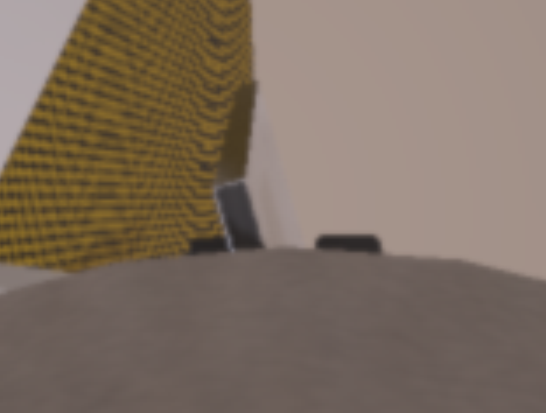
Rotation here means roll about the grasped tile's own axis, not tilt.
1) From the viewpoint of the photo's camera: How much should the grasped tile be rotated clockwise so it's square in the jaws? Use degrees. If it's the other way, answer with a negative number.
14
